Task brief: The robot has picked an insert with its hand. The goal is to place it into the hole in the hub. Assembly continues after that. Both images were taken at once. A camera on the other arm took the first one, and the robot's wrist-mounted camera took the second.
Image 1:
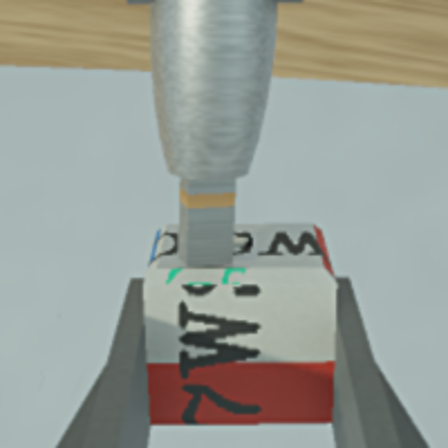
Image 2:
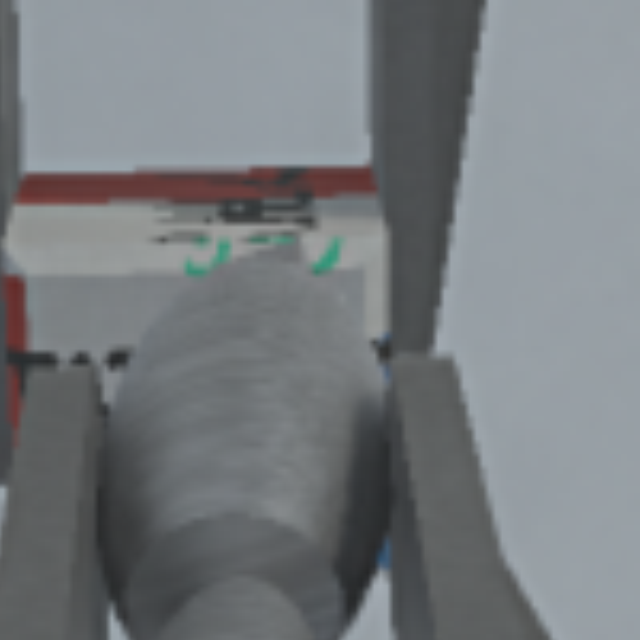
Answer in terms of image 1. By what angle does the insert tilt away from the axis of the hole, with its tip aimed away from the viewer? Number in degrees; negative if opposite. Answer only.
-1
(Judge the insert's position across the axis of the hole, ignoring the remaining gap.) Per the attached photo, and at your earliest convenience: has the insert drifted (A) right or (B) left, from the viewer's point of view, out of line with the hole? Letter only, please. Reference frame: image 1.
B
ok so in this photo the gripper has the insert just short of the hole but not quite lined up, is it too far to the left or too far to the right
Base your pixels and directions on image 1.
too far to the left
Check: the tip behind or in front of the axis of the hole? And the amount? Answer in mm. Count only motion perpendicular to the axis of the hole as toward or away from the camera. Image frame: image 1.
9.8 mm in front
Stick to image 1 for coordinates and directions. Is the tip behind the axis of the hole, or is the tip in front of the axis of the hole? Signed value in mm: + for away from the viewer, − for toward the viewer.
-9.8
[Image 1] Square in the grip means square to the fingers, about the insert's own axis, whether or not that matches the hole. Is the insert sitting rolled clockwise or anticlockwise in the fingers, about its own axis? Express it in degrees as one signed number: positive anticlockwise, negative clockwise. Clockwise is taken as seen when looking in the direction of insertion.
19
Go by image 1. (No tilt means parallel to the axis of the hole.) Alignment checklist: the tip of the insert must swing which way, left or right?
right
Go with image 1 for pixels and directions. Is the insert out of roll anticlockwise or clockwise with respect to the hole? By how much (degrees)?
19° anticlockwise
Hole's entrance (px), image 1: (227, 241)
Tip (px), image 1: (205, 261)
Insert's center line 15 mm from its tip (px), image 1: (209, 133)
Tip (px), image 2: (265, 279)
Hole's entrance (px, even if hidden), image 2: (226, 441)
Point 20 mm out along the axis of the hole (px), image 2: (228, 564)
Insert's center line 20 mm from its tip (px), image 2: (253, 394)
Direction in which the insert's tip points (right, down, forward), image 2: [-0.01, -0.28, 0.96]
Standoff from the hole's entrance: 0.8 mm
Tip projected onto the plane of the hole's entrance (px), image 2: (264, 276)
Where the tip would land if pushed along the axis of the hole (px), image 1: (205, 267)
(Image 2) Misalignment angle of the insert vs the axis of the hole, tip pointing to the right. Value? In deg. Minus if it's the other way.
3
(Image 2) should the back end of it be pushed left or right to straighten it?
right
